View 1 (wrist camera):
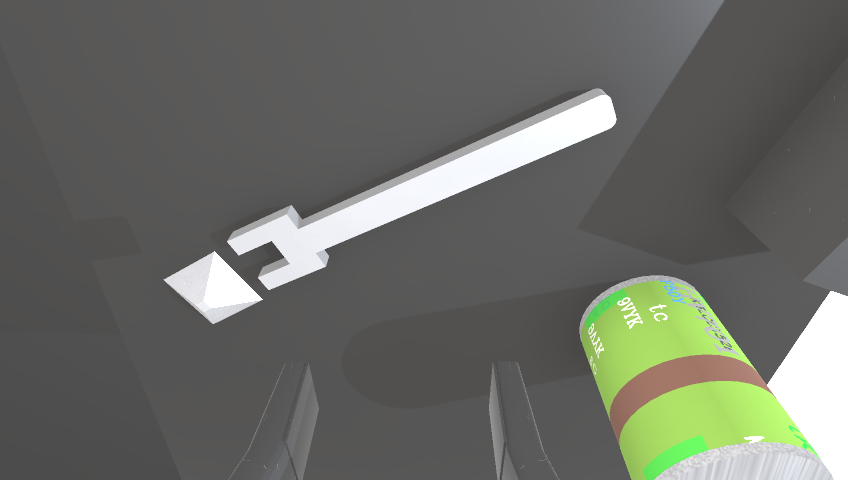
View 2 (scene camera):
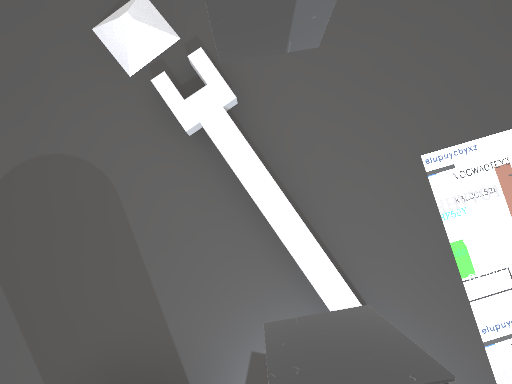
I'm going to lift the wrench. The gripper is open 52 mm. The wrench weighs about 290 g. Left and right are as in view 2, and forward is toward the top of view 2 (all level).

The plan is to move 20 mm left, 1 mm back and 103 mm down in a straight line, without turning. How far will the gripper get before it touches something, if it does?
All the way
